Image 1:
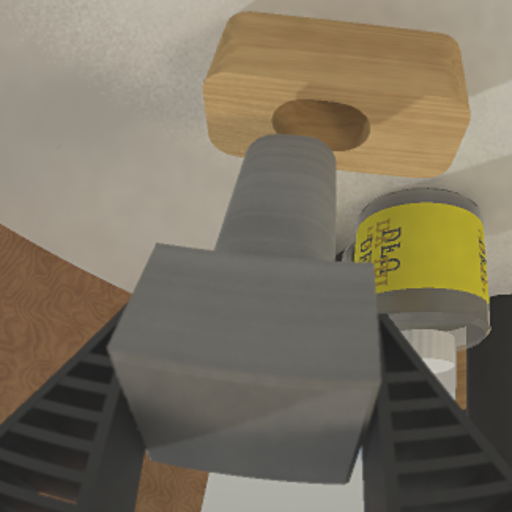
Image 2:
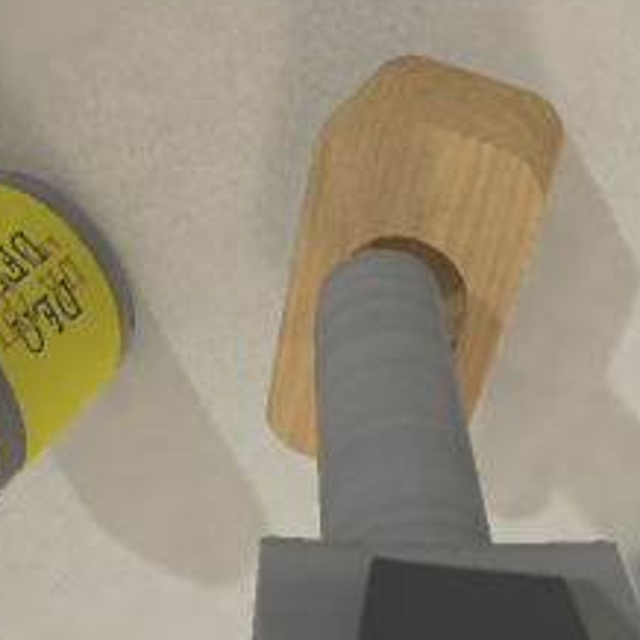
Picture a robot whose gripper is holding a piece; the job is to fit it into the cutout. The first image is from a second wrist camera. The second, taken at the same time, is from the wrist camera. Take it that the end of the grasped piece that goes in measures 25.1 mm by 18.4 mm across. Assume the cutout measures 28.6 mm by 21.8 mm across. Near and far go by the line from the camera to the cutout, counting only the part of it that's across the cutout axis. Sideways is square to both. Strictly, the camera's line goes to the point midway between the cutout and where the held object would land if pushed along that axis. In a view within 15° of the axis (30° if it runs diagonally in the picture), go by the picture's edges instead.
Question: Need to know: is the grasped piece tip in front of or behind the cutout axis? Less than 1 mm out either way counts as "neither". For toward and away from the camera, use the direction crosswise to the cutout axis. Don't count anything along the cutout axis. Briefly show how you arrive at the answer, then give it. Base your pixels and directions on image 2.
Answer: Image 2: leading end at (375, 315), cutout at (400, 309)
Image 1: leading end at (290, 164), cutout at (321, 126)
Let g be the gap along the axis, d the offset away from image 2's camera, and s the offset to the right in image 2
s ≈ -3.0 mm
In image 2 it looks 2.6 mm out along the axis: 0.59 g + 0.81 d + 0.01 s = 2.6
In image 1 it looks -6.9 mm across the axis (right is positive): 0.98 d + 0.19 s = -6.9
Solving: g = 13.3 mm, d = -6.5 mm
Final answer: in front

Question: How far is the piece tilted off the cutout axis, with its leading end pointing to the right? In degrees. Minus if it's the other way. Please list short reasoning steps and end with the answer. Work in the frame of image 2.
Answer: Leading end at (375, 315)
30 mm back along its center line: (392, 461)
If it were straight, that would be at (305, 436)
The difference has a component of 88.6 px to the right
At about 7.86 px/mm, that's 88.6 / 7.86 = 11.3 mm
Its rear end leans asin(11.3 / 30) = 22° that way, so its leading end points to the left
Final answer: -22

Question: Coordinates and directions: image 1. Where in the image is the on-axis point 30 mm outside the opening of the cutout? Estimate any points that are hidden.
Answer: (308, 216)

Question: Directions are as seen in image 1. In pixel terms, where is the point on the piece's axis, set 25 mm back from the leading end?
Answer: (280, 220)

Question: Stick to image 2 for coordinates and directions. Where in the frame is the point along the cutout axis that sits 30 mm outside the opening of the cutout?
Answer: (342, 416)

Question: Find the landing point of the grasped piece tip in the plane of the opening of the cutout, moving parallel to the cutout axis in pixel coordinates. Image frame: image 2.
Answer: (399, 273)

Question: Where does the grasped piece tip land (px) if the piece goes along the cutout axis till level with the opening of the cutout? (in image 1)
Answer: (296, 127)

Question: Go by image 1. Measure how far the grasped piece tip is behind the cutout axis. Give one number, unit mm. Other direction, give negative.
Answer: +1.9
